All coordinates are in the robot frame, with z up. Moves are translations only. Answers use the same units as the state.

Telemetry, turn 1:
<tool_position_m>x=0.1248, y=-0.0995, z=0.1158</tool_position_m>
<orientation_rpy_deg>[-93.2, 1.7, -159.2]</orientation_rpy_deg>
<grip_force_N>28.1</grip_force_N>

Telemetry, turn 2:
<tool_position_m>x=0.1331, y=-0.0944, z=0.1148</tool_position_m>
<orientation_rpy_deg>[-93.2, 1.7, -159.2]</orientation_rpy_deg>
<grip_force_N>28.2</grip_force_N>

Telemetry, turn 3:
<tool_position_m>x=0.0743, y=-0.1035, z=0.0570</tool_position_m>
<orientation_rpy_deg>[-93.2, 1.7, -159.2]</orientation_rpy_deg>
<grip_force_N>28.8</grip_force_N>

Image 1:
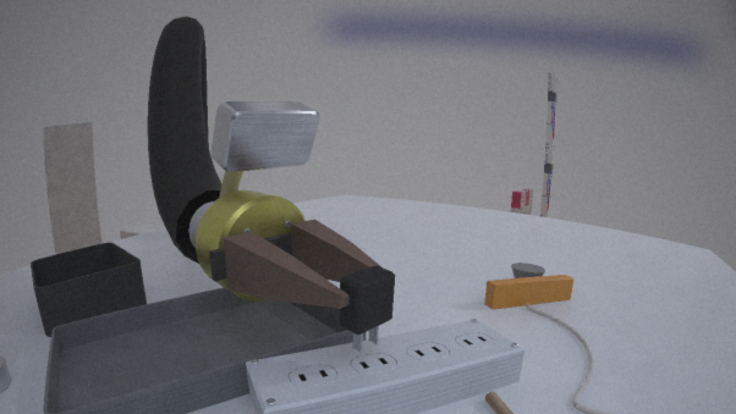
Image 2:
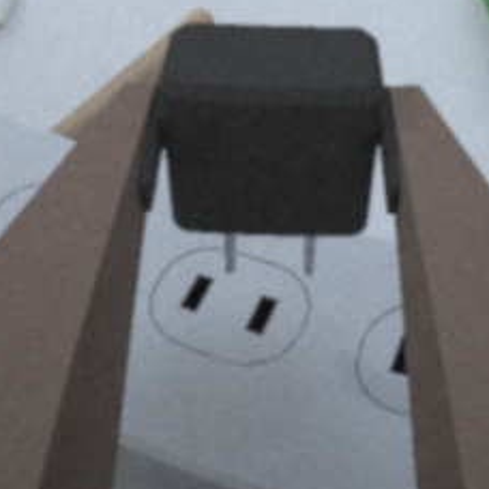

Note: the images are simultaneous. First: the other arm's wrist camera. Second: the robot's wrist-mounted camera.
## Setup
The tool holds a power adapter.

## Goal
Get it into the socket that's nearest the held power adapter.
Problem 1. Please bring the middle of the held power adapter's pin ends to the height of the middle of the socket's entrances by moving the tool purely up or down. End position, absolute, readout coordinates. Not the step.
x=0.0743, y=-0.1035, z=0.0425
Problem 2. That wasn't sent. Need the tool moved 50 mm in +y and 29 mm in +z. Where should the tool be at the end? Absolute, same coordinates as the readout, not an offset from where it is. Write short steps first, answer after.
Now at x=0.0743, y=-0.1035, z=0.0570
Move by x=0.0000, y=0.0500, z=0.0290
x: 0.0743 + 0.0000 = 0.0743
y: -0.1035 + 0.0500 = -0.0535
z: 0.0570 + 0.0290 = 0.0860
Answer: x=0.0743, y=-0.0535, z=0.0860
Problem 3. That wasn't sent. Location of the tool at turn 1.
x=0.1248, y=-0.0995, z=0.1158
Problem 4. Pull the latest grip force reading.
28.8 N
